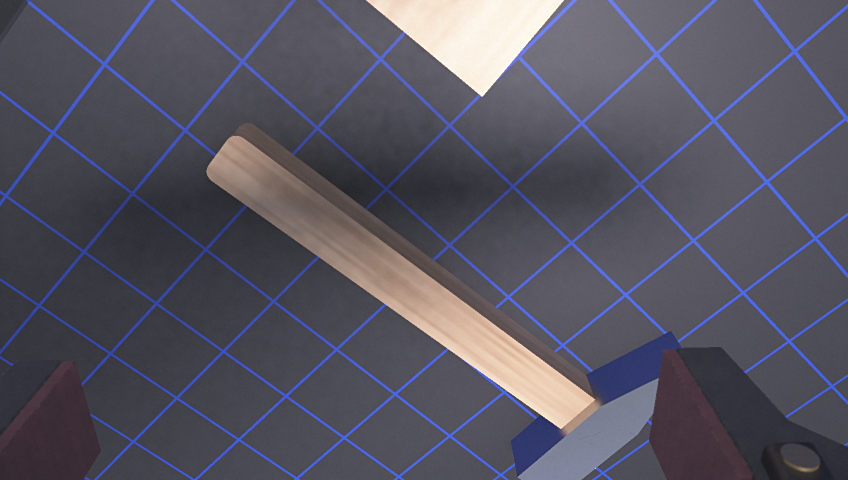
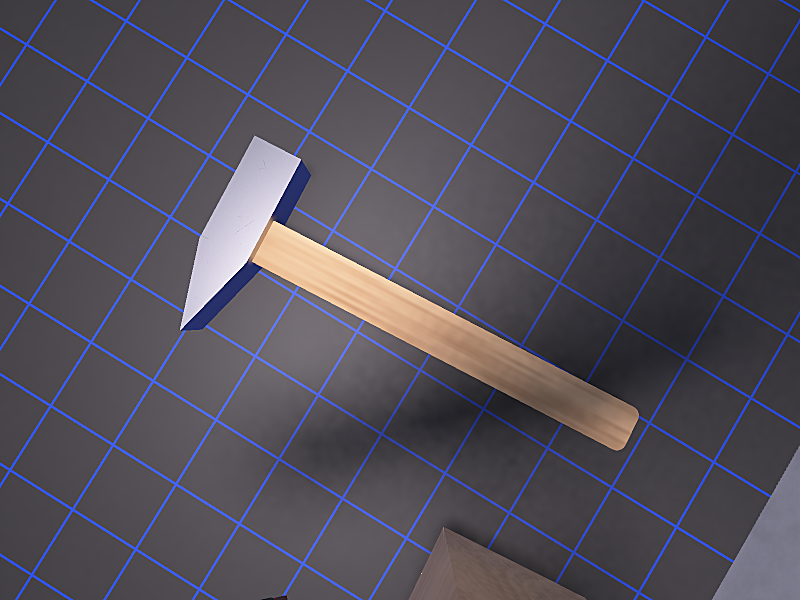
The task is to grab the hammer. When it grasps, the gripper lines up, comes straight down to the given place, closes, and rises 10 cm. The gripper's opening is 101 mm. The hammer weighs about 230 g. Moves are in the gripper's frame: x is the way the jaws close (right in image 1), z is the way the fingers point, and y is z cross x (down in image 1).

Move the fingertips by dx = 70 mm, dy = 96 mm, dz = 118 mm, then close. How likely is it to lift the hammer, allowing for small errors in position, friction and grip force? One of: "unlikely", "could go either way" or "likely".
likely
